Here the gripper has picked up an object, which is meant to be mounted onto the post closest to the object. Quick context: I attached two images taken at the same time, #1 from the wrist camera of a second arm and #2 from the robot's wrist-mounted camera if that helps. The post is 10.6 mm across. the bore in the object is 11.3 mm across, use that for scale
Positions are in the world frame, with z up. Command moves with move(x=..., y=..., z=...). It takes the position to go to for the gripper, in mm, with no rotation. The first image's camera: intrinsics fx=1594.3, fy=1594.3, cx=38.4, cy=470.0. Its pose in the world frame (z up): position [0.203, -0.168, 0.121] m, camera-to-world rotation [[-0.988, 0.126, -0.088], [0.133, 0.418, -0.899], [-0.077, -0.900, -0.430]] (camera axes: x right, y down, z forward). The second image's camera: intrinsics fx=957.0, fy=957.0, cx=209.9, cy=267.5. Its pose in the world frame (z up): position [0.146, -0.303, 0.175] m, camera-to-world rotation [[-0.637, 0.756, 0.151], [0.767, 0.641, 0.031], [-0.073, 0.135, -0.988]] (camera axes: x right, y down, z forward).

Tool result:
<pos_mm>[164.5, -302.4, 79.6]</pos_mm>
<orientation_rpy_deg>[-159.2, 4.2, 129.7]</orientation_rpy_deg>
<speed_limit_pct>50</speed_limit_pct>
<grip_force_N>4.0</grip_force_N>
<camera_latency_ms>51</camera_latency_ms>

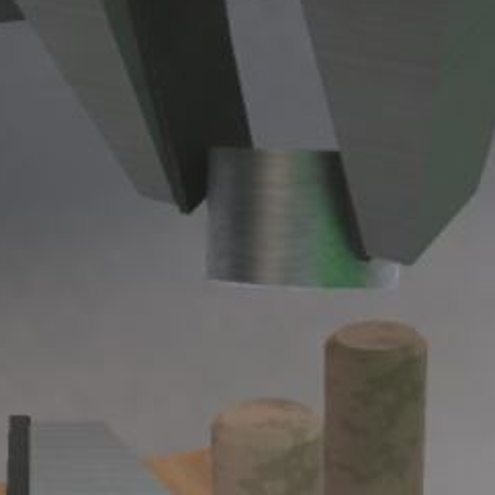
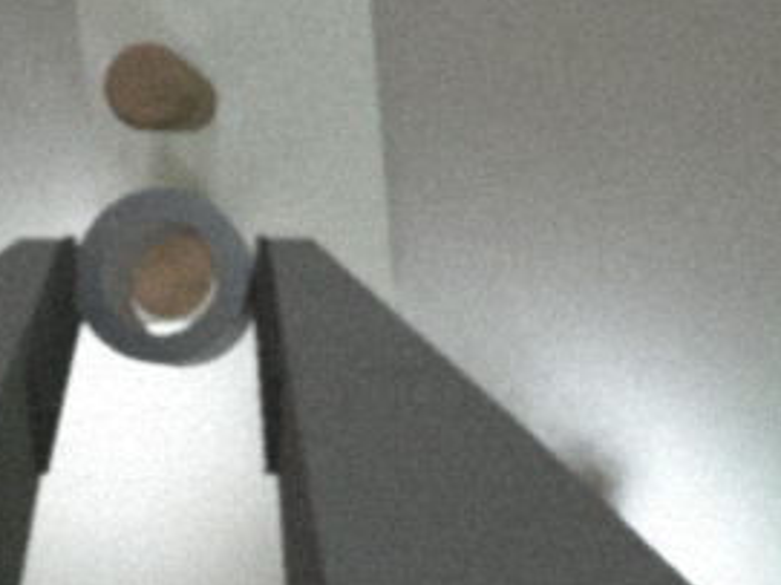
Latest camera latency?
51 ms
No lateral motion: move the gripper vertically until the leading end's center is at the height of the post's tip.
move(x=164.5, y=-302.4, z=66.3)
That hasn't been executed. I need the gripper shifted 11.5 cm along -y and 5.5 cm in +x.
move(x=219.5, y=-417.4, z=79.6)
